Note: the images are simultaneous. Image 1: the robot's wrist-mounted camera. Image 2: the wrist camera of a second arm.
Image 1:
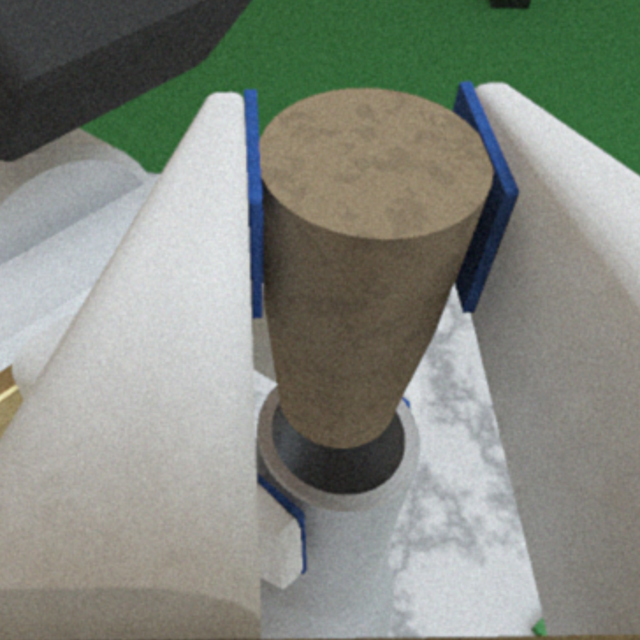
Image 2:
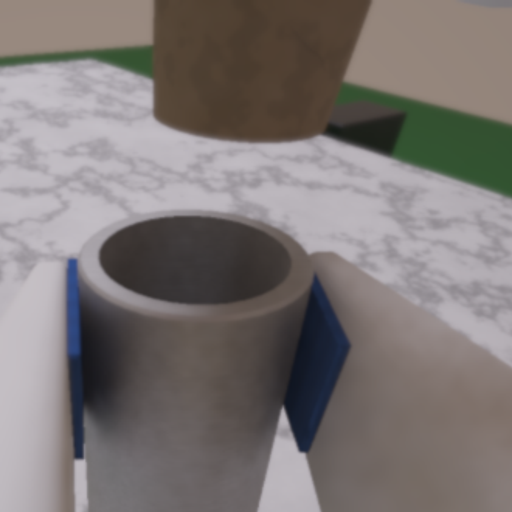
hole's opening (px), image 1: (338, 430)
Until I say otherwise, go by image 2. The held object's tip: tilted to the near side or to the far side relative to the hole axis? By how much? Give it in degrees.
2 degrees to the near side
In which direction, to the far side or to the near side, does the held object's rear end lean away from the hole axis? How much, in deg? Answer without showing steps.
2 degrees to the far side
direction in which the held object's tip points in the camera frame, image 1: [0.04, 0.69, 0.72]
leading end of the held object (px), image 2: (237, 118)
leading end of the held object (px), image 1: (336, 393)
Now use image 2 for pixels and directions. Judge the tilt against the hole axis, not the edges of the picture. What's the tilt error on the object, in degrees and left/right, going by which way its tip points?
3° left
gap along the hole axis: 14.1 mm
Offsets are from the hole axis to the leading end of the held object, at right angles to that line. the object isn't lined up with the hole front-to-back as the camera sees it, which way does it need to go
forward, toward the camera
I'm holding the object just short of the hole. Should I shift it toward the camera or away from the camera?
I should shift it toward the camera.
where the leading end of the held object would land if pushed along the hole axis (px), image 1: (326, 444)
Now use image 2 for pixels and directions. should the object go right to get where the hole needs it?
no
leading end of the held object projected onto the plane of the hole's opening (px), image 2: (220, 252)
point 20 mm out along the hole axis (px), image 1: (353, 353)
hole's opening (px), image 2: (192, 254)
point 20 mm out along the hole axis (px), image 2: (211, 50)
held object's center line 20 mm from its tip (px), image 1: (349, 306)
